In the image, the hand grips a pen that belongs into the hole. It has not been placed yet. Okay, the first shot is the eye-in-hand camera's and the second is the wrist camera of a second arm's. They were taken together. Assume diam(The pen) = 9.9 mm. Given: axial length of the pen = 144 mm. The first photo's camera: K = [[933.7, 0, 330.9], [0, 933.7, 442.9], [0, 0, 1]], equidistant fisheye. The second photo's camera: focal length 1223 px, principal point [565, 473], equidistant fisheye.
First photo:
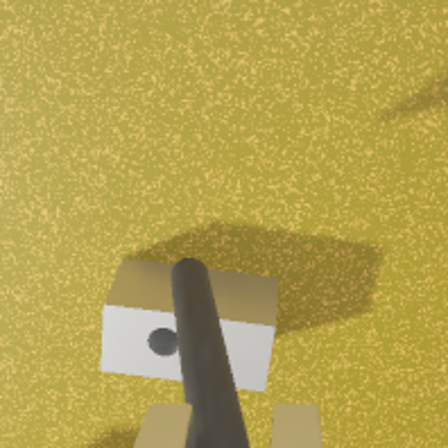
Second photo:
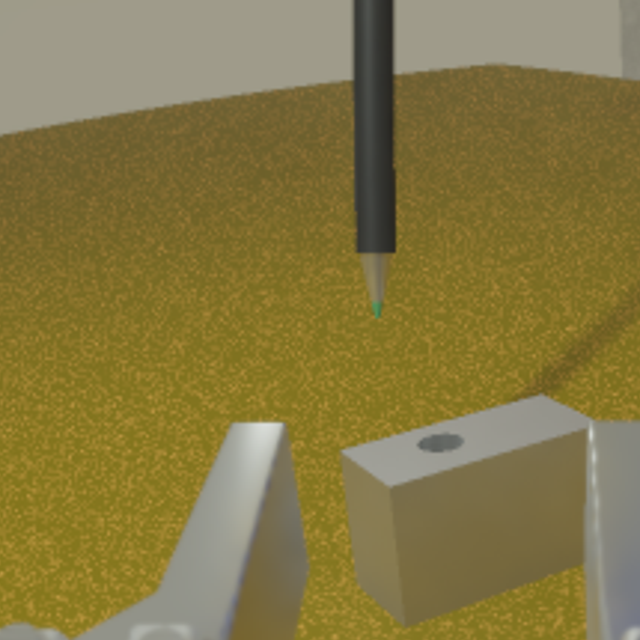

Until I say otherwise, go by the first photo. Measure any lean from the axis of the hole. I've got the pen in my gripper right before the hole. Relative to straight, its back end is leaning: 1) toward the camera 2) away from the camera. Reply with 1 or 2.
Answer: 1
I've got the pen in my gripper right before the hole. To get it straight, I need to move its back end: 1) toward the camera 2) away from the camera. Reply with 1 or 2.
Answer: 2
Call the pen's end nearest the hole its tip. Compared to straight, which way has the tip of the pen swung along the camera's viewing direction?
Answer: Away from the camera
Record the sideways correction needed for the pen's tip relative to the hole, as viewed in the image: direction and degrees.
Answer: Right, 7°
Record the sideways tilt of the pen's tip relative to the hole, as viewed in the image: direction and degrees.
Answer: Left, 7°
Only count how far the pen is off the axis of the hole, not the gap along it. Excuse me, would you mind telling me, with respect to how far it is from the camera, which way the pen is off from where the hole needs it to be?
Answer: Too near the camera
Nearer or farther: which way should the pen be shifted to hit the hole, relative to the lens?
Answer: Farther
